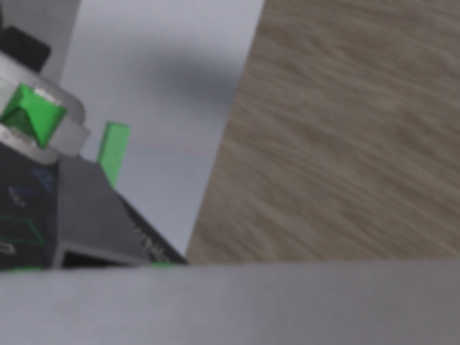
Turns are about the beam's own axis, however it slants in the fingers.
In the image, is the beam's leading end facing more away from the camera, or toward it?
away
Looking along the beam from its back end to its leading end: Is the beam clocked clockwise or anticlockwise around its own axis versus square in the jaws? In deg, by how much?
16° clockwise
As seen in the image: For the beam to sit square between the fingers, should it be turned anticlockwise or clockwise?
anticlockwise
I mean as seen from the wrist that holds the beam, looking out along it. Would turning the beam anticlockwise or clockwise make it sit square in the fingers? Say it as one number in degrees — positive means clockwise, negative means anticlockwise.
-16
